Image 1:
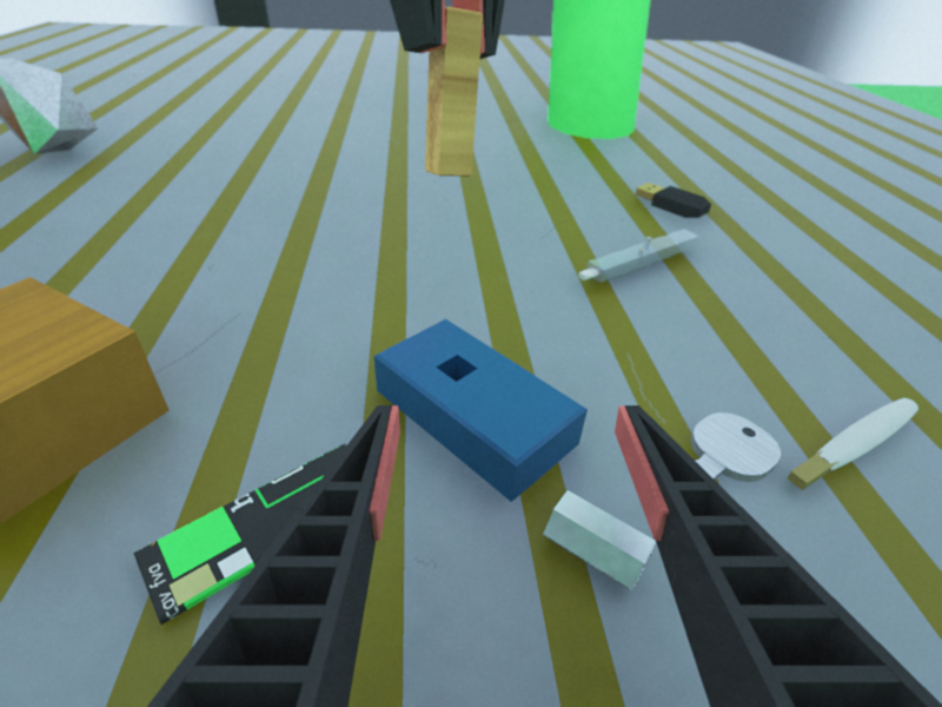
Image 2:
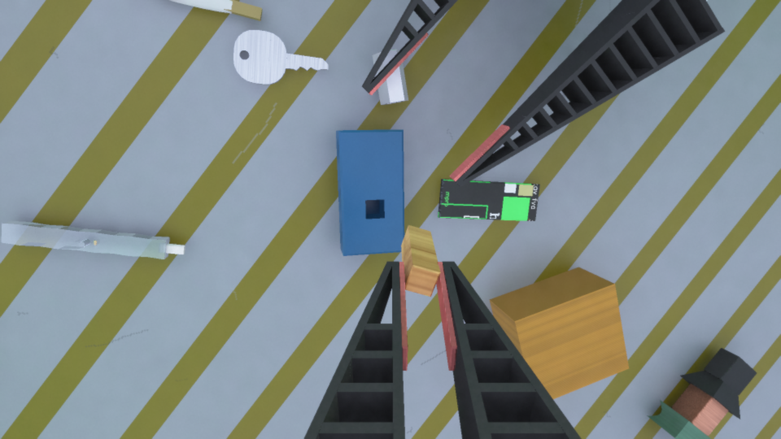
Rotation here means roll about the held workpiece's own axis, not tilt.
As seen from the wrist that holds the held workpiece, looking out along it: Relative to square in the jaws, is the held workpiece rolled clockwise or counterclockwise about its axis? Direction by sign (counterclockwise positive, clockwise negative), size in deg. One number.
-17

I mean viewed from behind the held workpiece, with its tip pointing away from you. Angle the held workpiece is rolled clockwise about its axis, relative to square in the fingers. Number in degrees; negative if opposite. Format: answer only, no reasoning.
17
